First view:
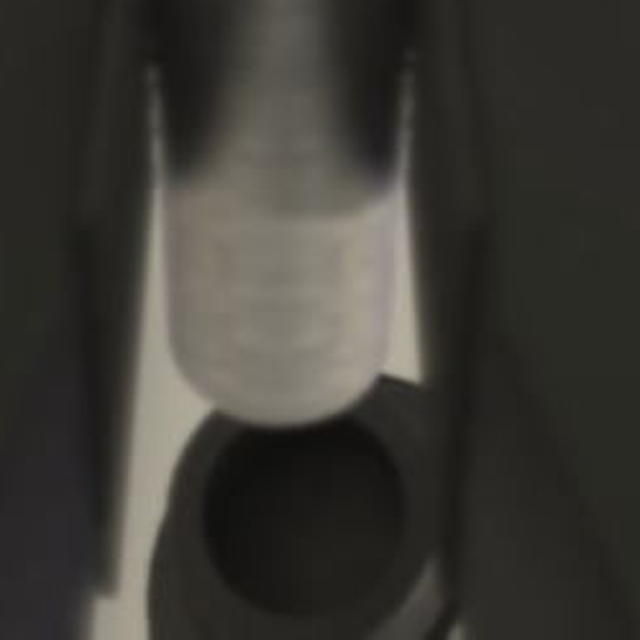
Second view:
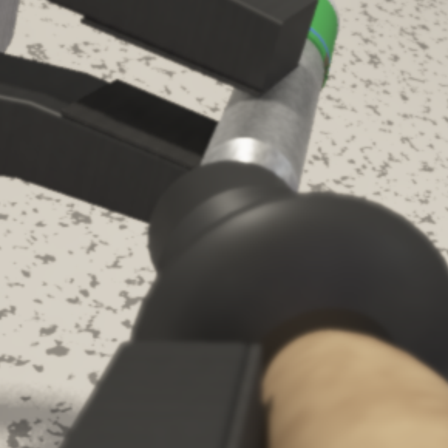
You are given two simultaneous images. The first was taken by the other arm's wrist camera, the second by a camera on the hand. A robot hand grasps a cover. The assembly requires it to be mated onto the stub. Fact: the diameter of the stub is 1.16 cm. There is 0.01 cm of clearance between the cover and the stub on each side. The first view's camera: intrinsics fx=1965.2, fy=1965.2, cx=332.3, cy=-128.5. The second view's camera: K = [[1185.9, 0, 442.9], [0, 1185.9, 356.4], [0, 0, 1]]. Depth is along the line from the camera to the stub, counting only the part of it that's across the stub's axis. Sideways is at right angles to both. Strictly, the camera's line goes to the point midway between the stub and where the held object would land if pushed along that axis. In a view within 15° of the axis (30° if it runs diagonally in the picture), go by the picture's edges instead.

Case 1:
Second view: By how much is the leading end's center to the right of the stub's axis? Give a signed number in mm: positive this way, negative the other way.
-0.5
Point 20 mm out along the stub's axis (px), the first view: x=278, y=551
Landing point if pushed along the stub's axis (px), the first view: x=306, y=357
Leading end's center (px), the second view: x=227, y=234
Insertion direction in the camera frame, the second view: [-0.02, -0.50, 0.87]
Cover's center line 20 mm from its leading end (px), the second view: x=280, y=319
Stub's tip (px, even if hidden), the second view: x=245, y=193
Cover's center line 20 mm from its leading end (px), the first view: x=340, y=571
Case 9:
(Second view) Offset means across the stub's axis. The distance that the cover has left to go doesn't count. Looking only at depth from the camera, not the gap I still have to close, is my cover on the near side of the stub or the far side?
It's on the near side.
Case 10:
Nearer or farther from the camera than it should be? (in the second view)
nearer
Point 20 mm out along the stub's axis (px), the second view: x=220, y=271
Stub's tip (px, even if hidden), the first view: x=279, y=349
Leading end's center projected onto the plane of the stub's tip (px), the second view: x=244, y=181
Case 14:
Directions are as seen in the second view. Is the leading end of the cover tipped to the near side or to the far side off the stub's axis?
Far side
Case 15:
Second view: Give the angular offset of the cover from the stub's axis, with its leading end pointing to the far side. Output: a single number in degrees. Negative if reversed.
+8
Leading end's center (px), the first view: x=303, y=509
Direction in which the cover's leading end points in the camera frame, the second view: [-0.38, -0.45, 0.81]
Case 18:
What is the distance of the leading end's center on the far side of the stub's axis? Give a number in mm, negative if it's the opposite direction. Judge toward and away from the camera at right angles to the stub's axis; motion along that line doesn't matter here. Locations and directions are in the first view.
-0.5
